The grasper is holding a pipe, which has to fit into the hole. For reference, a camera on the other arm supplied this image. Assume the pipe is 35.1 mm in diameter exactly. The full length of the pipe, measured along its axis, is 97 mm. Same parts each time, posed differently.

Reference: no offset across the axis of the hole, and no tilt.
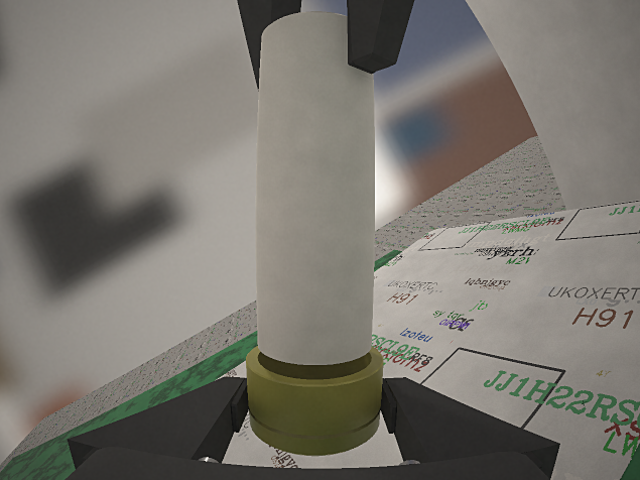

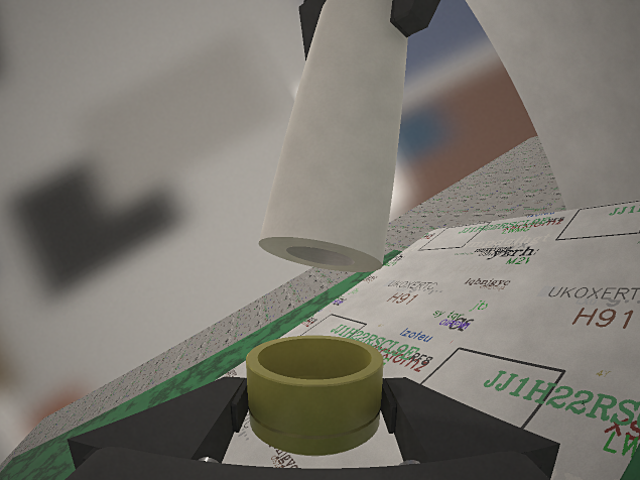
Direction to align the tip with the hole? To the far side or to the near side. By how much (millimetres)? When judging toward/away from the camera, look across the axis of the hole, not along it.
6.4 mm to the far side

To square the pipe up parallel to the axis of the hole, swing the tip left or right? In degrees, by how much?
10 deg right

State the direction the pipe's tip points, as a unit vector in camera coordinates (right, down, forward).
[-0.18, 0.95, -0.25]

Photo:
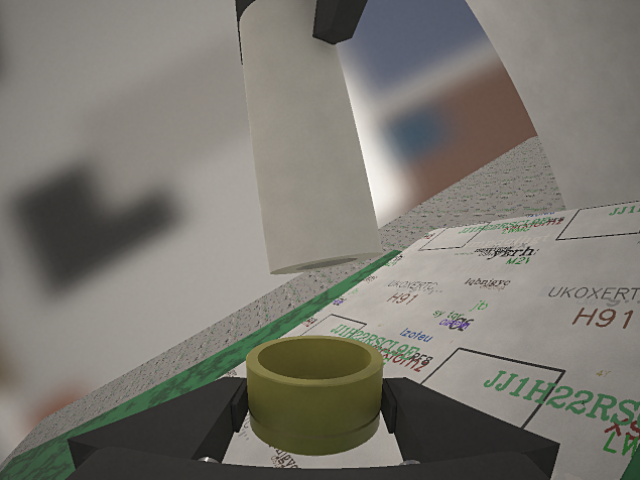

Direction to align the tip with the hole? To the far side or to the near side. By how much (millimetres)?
3.2 mm to the near side

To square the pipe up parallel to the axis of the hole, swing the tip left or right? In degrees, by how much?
10 deg left

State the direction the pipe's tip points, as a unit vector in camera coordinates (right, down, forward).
[0.17, 0.97, -0.15]

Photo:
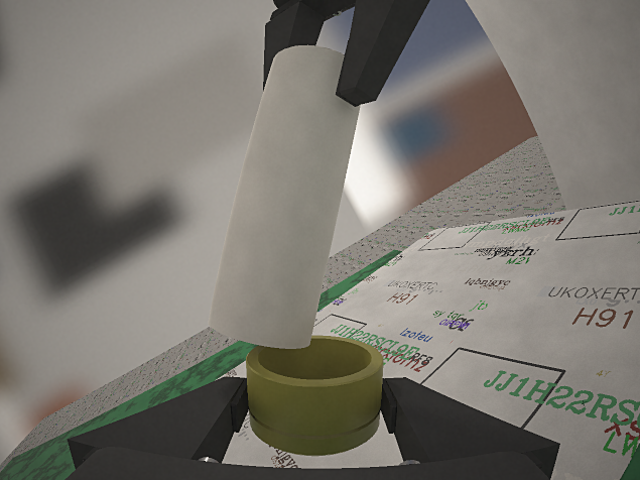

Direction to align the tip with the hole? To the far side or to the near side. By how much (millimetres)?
11.5 mm to the near side

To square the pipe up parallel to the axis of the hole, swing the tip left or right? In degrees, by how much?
12 deg right

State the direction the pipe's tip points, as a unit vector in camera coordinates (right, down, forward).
[-0.21, 0.98, -0.06]

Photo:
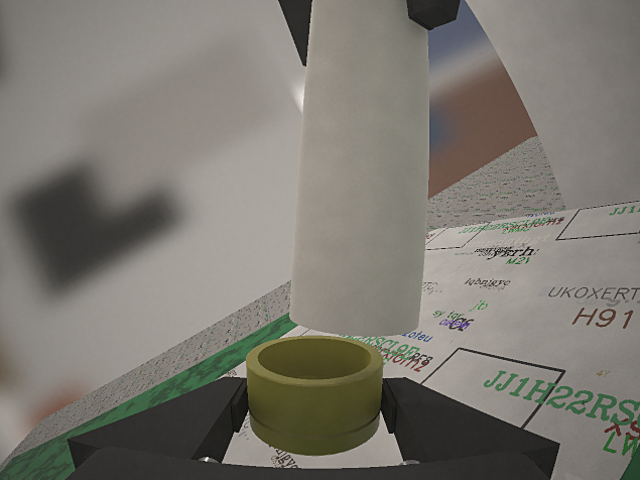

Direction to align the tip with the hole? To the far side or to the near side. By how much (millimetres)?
11.4 mm to the far side

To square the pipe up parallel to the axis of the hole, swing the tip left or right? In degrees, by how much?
3 deg right

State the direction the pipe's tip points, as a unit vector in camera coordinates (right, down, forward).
[-0.06, 1.00, 0.02]

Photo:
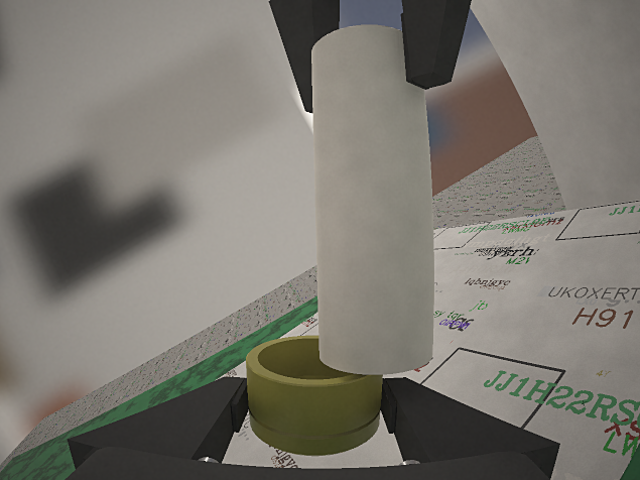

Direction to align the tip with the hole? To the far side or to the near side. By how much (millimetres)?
0.2 mm to the far side

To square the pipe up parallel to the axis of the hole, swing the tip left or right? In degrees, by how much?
2 deg left

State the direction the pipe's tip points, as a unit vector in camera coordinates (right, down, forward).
[0.03, 1.00, 0.02]
